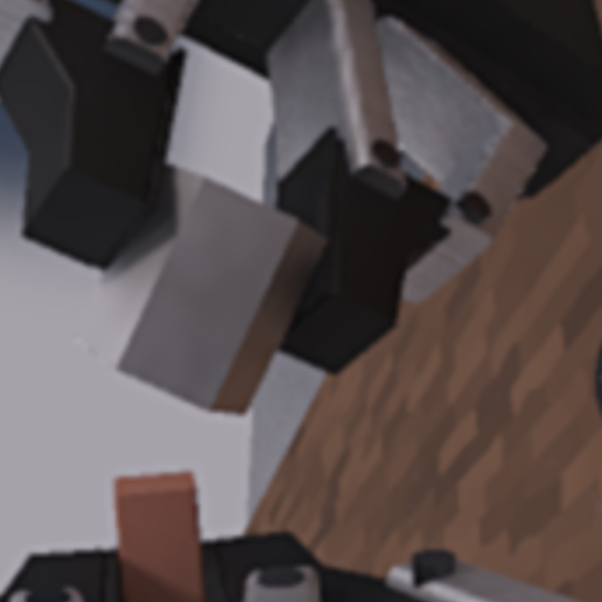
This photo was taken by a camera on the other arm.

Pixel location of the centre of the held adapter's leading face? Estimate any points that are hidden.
(159, 378)
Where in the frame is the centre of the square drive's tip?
(154, 482)
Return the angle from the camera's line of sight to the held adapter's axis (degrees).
83 degrees
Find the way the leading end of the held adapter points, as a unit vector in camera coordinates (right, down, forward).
[-0.42, 0.91, 0.06]
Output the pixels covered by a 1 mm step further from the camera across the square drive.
1.9
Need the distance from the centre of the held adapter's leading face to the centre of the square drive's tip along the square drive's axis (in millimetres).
12.1 mm
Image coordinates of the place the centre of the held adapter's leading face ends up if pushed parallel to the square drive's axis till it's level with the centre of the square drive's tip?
(168, 481)
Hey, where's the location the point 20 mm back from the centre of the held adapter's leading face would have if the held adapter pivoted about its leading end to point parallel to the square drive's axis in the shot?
(144, 204)
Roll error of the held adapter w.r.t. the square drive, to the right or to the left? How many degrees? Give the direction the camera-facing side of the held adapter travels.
Right, 30 degrees
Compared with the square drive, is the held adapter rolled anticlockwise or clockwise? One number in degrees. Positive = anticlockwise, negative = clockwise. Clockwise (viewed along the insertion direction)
30
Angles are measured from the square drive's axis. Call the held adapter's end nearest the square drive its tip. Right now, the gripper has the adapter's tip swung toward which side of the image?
Left
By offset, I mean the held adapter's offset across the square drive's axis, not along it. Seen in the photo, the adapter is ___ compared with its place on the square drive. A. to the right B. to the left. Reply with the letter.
A
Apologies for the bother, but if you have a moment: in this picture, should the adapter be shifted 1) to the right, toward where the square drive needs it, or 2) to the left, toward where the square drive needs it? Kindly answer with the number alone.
2
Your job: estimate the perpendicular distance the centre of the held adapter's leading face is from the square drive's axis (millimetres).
1.6 mm
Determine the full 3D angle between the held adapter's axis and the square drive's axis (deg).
30 degrees
